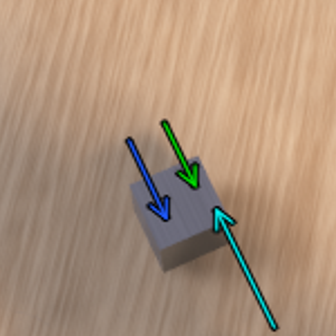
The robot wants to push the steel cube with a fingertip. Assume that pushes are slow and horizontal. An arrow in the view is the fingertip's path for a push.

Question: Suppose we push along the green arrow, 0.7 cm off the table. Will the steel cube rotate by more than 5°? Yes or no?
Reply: Yes
